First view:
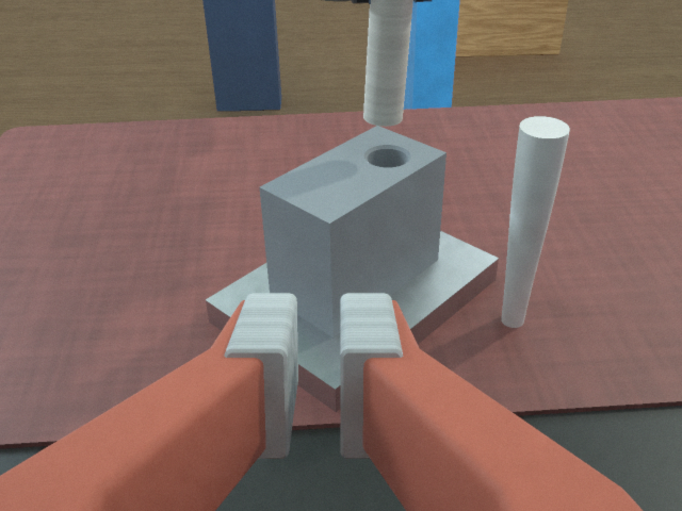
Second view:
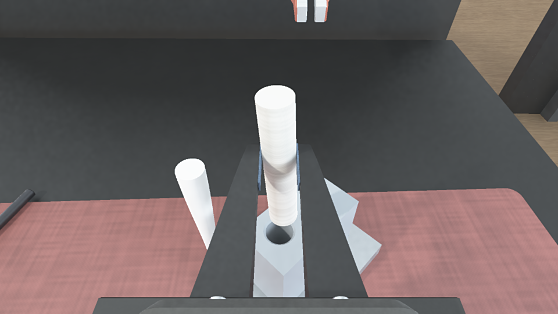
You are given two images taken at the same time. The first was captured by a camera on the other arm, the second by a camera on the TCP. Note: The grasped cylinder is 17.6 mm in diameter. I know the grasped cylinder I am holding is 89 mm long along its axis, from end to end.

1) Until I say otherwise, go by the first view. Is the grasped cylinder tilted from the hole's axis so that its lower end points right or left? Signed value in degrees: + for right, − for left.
-3
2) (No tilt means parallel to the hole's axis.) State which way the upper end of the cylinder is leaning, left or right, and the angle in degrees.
Right, 3 degrees
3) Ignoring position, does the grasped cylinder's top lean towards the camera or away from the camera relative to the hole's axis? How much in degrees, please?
1 degree away
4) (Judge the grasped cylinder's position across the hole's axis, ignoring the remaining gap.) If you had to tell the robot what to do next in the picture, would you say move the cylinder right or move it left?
I'd say move it right.
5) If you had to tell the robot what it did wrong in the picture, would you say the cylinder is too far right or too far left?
I'd say it's too far left.
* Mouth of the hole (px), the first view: (387, 155)
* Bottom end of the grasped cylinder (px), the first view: (382, 117)
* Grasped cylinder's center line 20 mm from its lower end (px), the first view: (386, 75)
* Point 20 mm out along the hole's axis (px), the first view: (388, 116)
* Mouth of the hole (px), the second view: (279, 230)
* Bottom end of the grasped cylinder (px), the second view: (283, 214)
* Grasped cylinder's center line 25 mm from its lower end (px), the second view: (281, 189)
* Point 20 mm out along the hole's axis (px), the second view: (279, 213)
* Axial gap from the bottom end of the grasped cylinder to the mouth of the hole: 19.5 mm
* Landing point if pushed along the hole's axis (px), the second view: (283, 230)
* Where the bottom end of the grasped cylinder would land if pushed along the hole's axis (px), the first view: (382, 156)
